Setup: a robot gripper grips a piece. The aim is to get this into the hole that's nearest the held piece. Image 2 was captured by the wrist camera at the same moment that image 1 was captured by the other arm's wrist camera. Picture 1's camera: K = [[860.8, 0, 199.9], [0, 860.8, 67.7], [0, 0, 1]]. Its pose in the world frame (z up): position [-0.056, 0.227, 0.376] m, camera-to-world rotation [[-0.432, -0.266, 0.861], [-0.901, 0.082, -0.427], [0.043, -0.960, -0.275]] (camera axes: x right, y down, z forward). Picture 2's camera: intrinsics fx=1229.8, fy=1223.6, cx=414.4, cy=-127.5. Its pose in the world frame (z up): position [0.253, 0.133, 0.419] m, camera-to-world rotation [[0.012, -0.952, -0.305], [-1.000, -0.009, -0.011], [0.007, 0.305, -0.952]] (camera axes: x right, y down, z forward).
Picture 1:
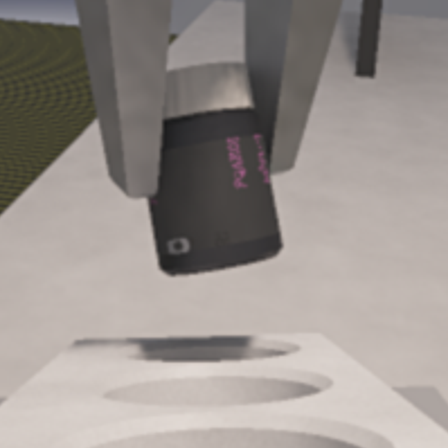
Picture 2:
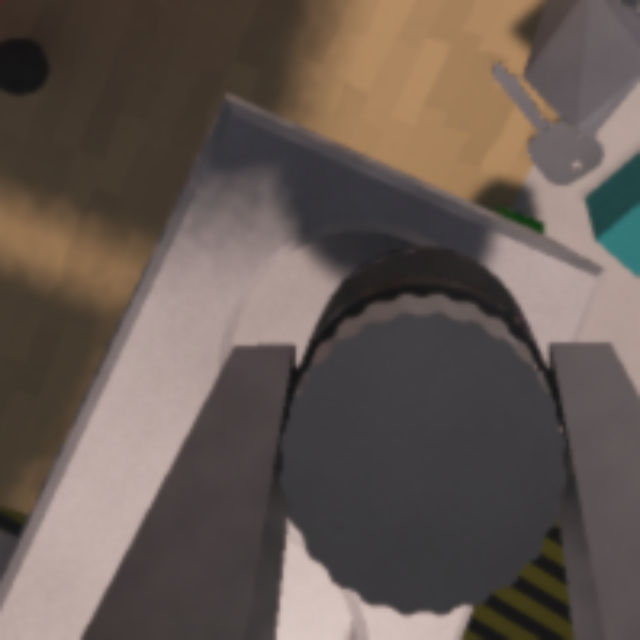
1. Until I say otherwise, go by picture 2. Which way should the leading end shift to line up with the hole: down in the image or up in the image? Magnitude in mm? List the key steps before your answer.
Leading end at [422, 358], hole at [359, 364]
Gap along the axis ≈ 20.2 mm
Pushed straight in, it lands at [403, 329]
Its miss has a component of 33.3 px up in the image
Scale that way ≈ 6.2 px/mm
Offset = 33.3 / 6.2 = 5.4 mm
Answer: down, 5.4 mm

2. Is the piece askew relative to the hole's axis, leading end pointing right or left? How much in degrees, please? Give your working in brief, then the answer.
Leading end at [422, 358]
50 mm back along its center line: [423, 456]
If it were straight, that would be at [492, 465]
The difference has a component of 68.1 px left
At about 8.75 px/mm, that's 68.1 / 8.75 = 7.8 mm
Its back end leans asin(7.8 / 50) = 9° that way, so its leading end points right
Answer: right, 9 degrees
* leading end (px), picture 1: [222, 265]
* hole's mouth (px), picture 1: [207, 349]
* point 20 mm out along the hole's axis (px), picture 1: [205, 267]
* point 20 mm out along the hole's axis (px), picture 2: [373, 396]
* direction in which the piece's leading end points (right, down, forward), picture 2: [0.00, 0.17, 0.99]
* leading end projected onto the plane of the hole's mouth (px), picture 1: [224, 344]
